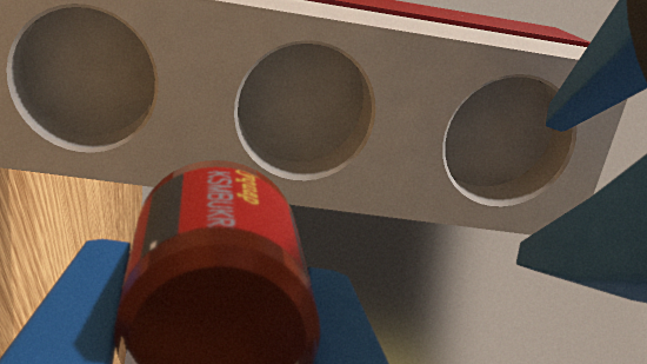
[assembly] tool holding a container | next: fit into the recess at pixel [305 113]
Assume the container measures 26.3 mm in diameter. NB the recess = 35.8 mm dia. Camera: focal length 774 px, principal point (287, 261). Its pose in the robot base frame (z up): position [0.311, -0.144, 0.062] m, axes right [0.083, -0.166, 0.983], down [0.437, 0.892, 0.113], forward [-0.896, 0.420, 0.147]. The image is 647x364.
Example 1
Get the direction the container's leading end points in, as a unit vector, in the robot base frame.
[-1.00, 0.01, 0.00]
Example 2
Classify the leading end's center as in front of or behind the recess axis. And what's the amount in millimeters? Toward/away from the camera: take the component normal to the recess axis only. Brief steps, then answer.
Leading end at (216, 231), recess at (305, 113)
Gap along the axis ≈ 79.9 mm
Pushed straight in, it lands at (216, 107)
Its miss has a component of 23.2 px toward the viewer
Scale that way ≈ 3.75 px/mm
Offset = 23.2 / 3.75 = 6.2 mm
Final answer: in front, 6.2 mm
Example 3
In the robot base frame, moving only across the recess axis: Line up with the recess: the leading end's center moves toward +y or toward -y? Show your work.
Move to the right ≈ 22.7 mm, along [0.00, -0.34, 0.94]
Move away from the viewer ≈ 6.2 mm, along [0.00, 0.94, 0.34]
y: 22.7 × -0.34 + 6.2 × 0.94 = -1.9 mm
Final answer: -y
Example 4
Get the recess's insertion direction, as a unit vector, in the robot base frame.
[-1.00, 0.00, 0.00]
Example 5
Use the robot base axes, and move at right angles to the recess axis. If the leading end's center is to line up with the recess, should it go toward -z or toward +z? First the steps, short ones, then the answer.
Move to the right ≈ 22.7 mm, along [0.00, -0.34, 0.94]
Move away from the viewer ≈ 6.2 mm, along [0.00, 0.94, 0.34]
z: 22.7 × 0.94 + 6.2 × 0.34 = 23.4 mm
Final answer: +z
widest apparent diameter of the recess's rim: 136 px
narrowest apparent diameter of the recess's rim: 131 px
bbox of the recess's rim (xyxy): [237, 44, 372, 177]
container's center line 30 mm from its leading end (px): (218, 320)
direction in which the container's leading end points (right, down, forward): [-0.09, -0.43, 0.90]
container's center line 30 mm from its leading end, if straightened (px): (217, 321)
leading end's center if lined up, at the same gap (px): (354, 237)
